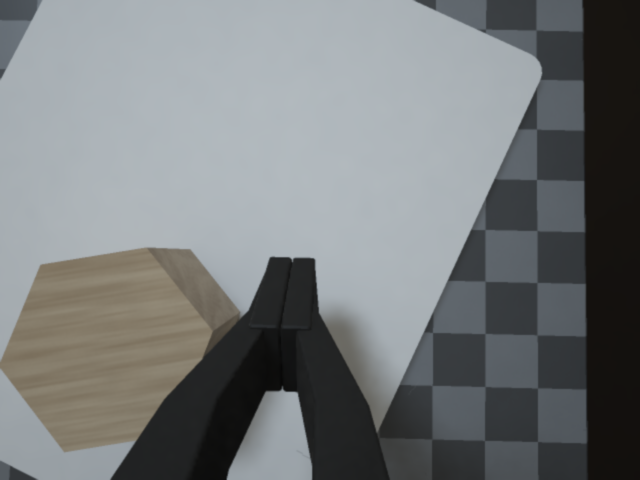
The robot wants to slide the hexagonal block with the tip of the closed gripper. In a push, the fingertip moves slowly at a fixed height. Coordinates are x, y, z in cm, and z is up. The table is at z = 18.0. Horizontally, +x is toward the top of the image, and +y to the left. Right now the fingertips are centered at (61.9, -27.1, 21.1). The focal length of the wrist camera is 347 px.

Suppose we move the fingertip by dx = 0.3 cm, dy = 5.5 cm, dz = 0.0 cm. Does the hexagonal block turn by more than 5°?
Yes

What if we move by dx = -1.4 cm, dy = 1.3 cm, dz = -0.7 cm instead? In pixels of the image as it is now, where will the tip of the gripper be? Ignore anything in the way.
(258, 321)

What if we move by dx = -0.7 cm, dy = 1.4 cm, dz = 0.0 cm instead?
(252, 304)

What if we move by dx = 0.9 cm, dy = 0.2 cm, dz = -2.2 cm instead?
(293, 260)

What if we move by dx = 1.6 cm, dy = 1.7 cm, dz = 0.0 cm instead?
(245, 241)
